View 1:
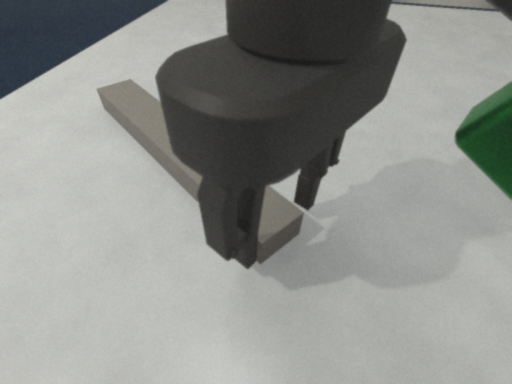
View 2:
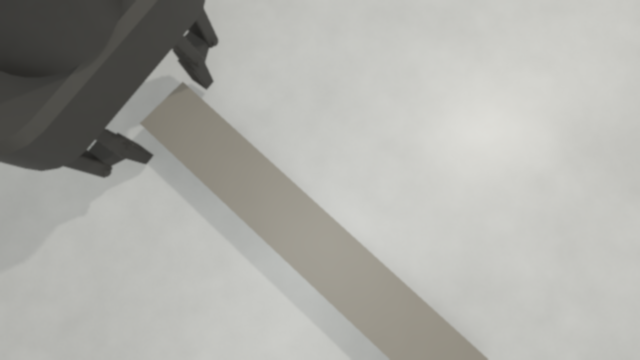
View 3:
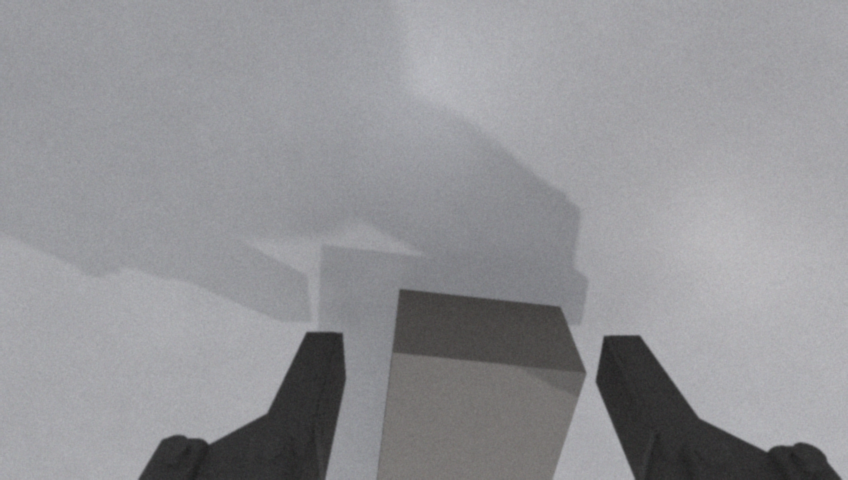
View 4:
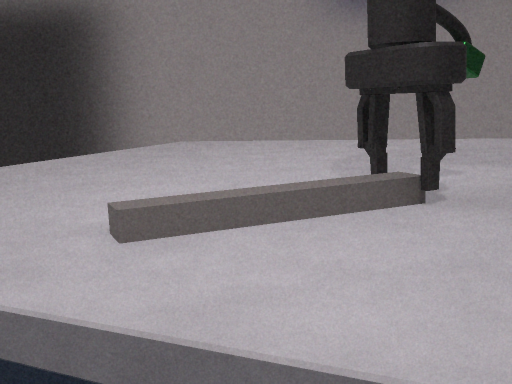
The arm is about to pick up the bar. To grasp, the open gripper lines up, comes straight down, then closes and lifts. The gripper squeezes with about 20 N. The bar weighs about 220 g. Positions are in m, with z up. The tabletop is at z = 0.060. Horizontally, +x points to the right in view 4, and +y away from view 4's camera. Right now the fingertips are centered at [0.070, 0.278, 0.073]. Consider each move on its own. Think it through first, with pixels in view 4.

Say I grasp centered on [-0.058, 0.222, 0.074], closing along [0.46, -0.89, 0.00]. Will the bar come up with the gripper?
Open fingertips: [244, 198] and [277, 207]
Their height above the table: 0.014 m
Way in: clear.
The fingers overlap it by 0.010 m from their tips.
Width at the pads: 0.039 m
Once gripped, the pads press on it about 5° from head-on.
Weight: about 220 g
Center of mass: [276, 203], 0.015 m horizontally from the middle of where it's gripped
The pads can hold that.
Answer: Yes.

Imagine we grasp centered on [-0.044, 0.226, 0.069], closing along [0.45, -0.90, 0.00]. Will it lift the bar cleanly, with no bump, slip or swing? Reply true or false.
Open fingertips: [261, 202] and [294, 211]
Their height above the table: 0.009 m
Way in: clear.
The fingers overlap it by 0.015 m from their tips.
Width at the pads: 0.039 m
Once gripped, the pads press on it head-on.
Weight: about 220 g
Center of mass: [276, 203], 0.001 m horizontally from the middle of where it's gripped
The pads can hold that.
Answer: true

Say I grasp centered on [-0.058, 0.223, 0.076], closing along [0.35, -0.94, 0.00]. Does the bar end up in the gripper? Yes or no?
Open fingertips: [247, 195] and [272, 205]
Their height above the table: 0.016 m
Way in: clear.
The fingers overlap it by 0.008 m from their tips.
Width at the pads: 0.038 m
Once gripped, the pads press on it head-on.
Weight: about 220 g
Center of mass: [276, 203], 0.014 m horizontally from the middle of where it's gripped
The pads can hold that.
Answer: Yes
